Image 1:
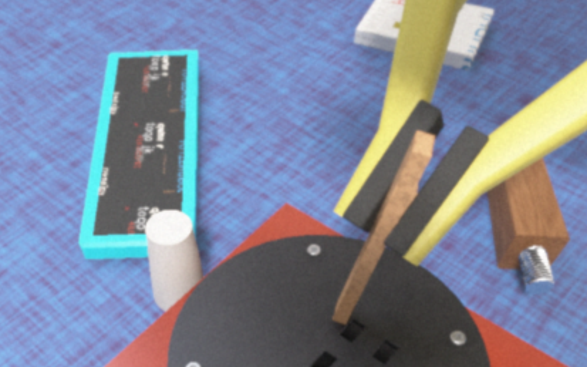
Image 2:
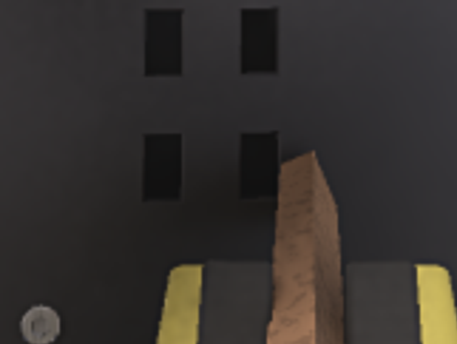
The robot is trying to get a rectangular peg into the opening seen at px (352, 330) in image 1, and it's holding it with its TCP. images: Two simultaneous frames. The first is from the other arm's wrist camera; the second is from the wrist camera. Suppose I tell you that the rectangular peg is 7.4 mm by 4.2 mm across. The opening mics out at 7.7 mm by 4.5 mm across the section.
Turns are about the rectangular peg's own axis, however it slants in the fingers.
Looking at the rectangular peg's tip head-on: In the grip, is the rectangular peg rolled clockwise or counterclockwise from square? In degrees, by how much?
clockwise, 23°
